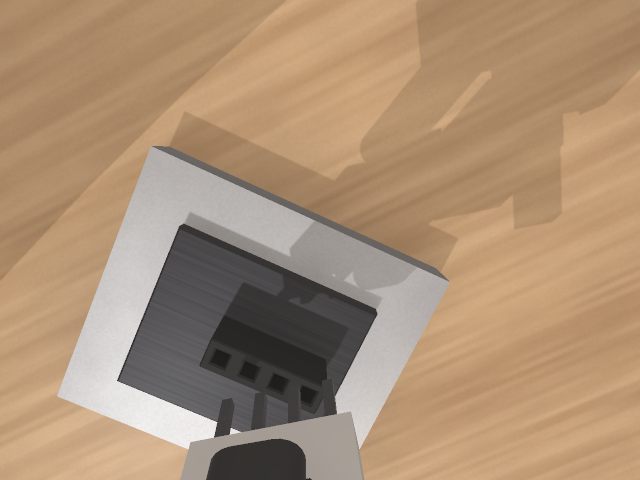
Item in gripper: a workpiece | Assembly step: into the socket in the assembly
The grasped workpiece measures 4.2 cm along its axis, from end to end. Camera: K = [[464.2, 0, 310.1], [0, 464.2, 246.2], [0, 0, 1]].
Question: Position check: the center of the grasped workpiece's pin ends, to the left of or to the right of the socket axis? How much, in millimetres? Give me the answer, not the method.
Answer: 4.1 mm right
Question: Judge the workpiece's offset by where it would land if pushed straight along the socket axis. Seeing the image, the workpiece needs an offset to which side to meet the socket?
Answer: The left
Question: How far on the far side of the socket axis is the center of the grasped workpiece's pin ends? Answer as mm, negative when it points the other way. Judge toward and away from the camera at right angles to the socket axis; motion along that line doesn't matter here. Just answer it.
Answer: -1.4
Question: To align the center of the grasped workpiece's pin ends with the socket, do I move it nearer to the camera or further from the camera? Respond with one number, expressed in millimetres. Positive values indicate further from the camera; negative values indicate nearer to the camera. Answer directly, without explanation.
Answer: 1.4
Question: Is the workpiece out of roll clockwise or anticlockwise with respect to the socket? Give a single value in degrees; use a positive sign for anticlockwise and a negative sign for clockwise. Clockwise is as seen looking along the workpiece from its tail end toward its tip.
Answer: 37
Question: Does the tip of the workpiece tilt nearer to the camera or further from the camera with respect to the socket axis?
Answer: nearer
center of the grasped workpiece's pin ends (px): [277, 393]
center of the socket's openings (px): [263, 377]
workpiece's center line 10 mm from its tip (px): [276, 423]
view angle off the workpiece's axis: 39°
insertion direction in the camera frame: [0.01, -0.21, 0.98]
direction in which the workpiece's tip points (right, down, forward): [-0.03, -0.36, 0.93]
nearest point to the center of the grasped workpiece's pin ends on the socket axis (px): [259, 395]
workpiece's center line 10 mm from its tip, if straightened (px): [274, 417]
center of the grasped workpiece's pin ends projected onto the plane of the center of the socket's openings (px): [280, 375]
